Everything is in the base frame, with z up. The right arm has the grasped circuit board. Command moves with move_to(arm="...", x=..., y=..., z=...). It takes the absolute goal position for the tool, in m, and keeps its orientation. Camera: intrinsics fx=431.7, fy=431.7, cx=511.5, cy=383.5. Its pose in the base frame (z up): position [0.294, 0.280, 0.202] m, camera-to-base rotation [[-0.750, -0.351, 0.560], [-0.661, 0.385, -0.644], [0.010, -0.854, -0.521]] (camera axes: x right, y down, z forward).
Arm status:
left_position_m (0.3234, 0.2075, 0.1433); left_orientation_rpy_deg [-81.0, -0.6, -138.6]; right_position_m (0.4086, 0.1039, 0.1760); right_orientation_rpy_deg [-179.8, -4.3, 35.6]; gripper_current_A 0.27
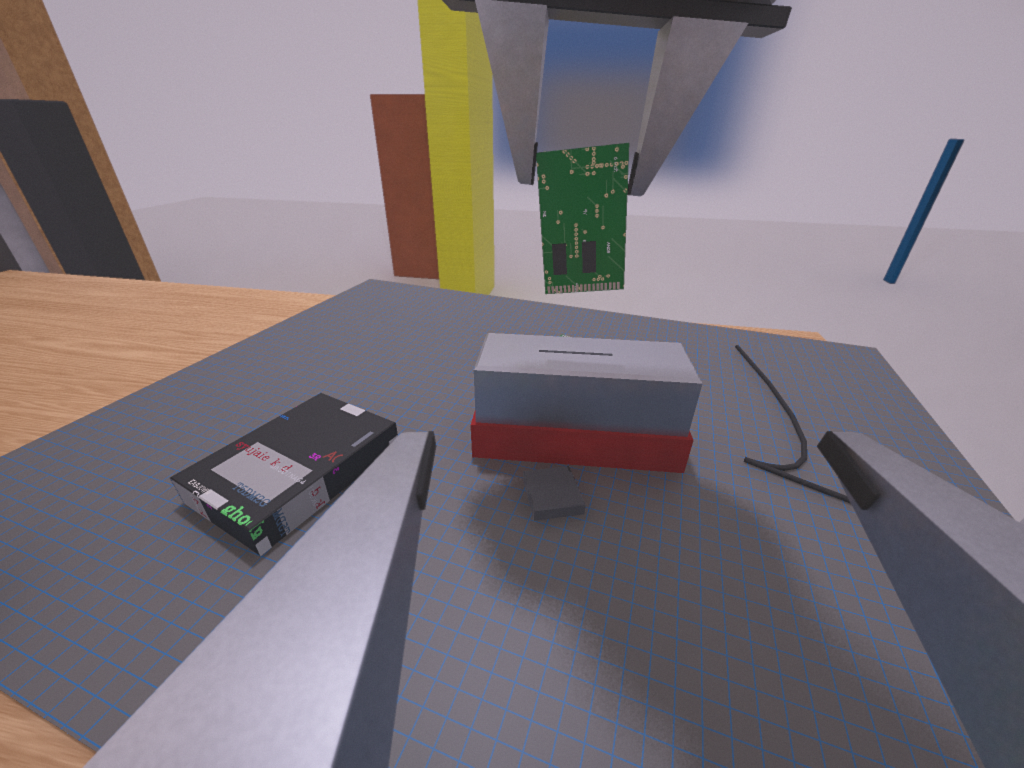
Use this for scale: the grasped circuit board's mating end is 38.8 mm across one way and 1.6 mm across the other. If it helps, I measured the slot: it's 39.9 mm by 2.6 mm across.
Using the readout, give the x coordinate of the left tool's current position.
0.3234

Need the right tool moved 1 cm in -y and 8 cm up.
move_to(arm="right", x=0.4086, y=0.0939, z=0.2560)

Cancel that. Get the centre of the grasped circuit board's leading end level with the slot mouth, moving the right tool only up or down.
move_to(arm="right", x=0.4086, y=0.1039, z=0.1406)
